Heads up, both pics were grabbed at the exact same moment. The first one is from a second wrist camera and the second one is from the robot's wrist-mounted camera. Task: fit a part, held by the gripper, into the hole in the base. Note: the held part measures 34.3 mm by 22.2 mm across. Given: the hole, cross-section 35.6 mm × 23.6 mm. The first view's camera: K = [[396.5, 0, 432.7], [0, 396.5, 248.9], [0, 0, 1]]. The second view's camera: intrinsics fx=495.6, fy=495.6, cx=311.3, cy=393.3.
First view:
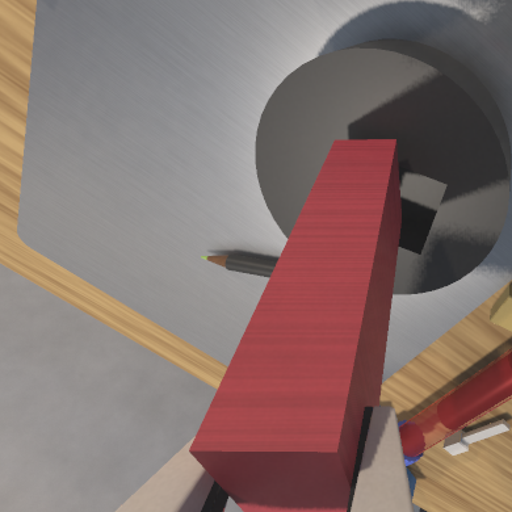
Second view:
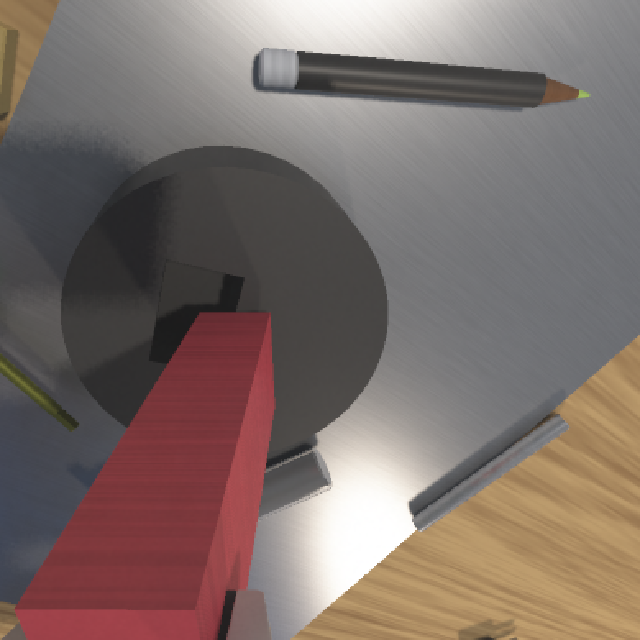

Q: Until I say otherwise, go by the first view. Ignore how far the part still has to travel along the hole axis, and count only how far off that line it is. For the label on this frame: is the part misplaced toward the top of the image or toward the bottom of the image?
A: Top
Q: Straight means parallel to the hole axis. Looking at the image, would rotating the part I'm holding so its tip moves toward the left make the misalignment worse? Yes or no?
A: Yes
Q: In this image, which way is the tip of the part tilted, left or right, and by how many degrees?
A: Left, 10 degrees
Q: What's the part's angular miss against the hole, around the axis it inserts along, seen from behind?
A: 18 degrees counterclockwise
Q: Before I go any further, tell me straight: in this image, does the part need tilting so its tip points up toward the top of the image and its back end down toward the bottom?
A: No
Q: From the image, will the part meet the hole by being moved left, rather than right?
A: No
